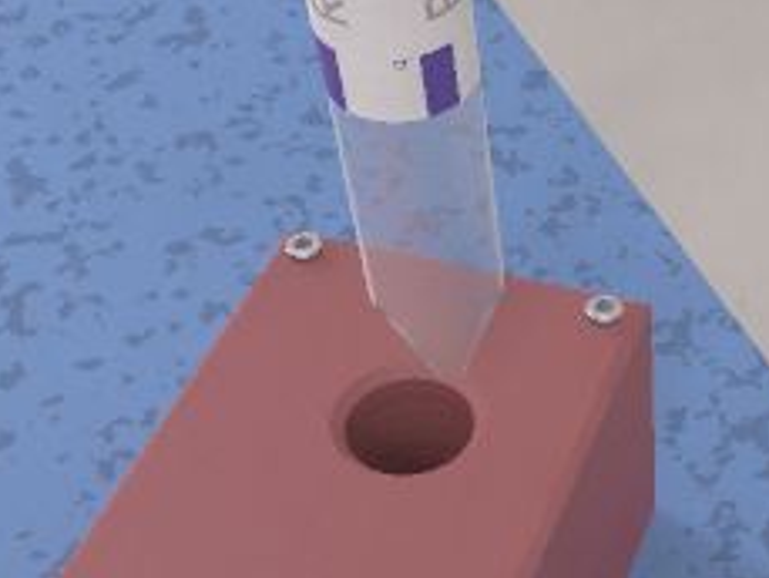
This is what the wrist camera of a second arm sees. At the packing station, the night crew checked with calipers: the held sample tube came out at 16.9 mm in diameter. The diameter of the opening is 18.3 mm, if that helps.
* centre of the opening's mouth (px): [408, 417]
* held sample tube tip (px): [450, 367]
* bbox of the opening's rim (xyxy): [341, 370, 473, 466]
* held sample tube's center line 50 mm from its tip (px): [396, 39]
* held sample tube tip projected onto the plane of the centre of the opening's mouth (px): [460, 427]
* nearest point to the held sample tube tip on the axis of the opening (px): [395, 357]

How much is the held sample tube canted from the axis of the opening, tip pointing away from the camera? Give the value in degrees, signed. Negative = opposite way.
0

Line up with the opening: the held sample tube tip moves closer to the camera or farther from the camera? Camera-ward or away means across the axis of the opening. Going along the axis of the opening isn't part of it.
farther
